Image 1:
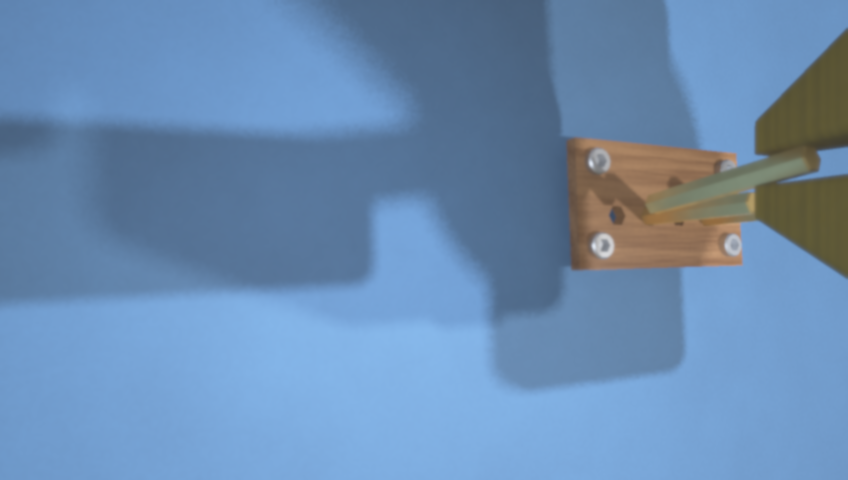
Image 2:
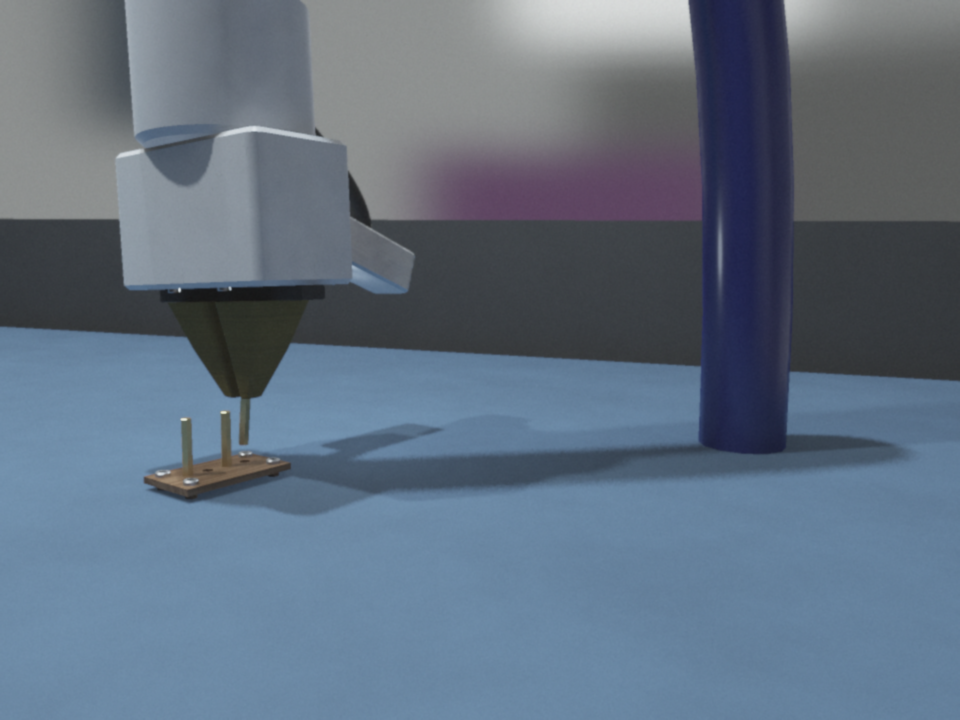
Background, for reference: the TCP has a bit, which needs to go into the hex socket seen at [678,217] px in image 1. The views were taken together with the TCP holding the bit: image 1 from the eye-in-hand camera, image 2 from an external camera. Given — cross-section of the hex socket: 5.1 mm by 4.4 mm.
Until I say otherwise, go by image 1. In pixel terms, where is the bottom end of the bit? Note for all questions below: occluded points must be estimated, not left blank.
(652, 204)

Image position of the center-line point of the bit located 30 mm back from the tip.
(810, 158)

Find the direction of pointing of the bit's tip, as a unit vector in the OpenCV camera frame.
[-0.35, 0.17, 0.92]

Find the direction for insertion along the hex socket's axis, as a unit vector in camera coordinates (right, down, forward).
[-0.35, 0.06, 0.94]

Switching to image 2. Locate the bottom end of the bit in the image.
(243, 444)

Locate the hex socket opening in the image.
(207, 470)

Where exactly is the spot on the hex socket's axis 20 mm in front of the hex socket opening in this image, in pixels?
(206, 425)

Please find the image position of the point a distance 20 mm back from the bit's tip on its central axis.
(245, 401)

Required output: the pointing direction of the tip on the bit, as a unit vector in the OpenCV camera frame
[-0.10, 0.98, 0.20]

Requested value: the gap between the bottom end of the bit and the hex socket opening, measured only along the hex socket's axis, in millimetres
8 mm

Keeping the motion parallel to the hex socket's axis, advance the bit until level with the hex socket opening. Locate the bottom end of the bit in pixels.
(243, 462)

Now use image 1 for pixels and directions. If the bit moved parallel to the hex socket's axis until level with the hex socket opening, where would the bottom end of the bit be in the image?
(622, 209)

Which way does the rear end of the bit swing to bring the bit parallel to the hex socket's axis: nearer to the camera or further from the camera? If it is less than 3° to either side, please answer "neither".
neither

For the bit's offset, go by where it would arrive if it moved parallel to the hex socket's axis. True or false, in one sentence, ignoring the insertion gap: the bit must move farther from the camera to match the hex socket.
True, it must move farther from the camera.

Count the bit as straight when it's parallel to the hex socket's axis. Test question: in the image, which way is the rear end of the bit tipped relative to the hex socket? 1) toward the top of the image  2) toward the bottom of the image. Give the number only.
1

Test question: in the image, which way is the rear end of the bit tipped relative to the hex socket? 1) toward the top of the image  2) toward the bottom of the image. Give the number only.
1

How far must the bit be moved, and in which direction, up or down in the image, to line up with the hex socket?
4 mm down

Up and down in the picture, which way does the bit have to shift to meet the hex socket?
Down

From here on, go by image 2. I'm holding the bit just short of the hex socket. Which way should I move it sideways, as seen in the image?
Left.

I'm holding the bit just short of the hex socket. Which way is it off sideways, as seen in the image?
Right.

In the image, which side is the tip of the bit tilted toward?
Left

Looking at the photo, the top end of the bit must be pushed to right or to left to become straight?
left
